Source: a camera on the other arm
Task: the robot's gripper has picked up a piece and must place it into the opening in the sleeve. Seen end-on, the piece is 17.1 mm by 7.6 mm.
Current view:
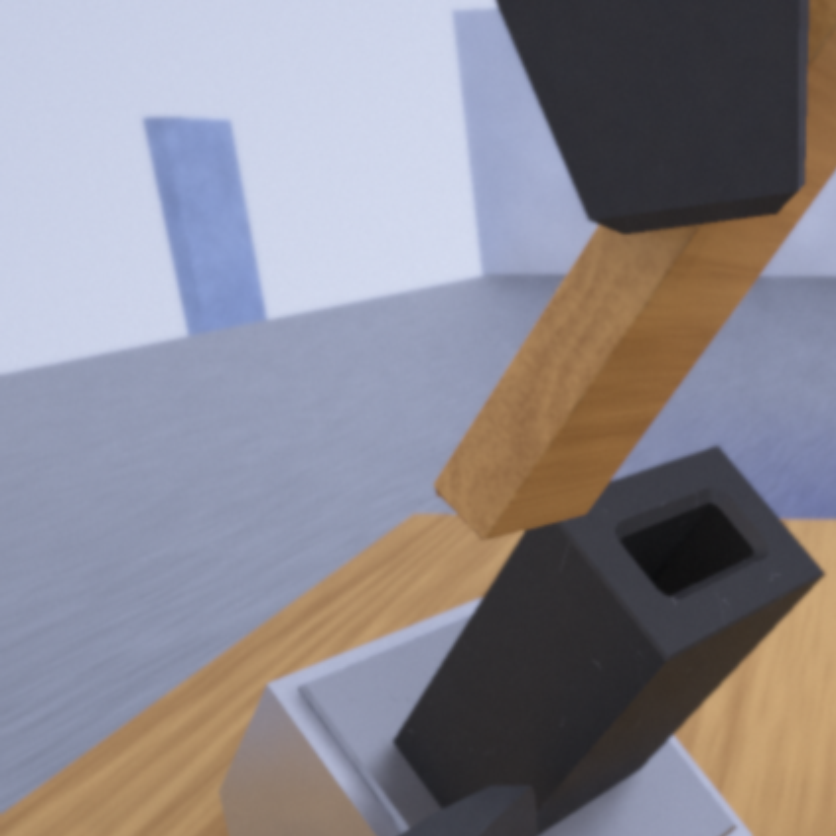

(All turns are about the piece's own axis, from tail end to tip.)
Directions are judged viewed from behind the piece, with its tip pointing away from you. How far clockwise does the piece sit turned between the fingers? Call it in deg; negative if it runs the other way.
21

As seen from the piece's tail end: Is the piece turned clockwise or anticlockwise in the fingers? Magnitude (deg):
Clockwise, 21°

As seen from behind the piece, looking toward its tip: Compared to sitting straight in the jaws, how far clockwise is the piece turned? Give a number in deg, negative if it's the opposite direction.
21

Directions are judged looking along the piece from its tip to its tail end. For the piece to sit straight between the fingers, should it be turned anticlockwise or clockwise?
Clockwise
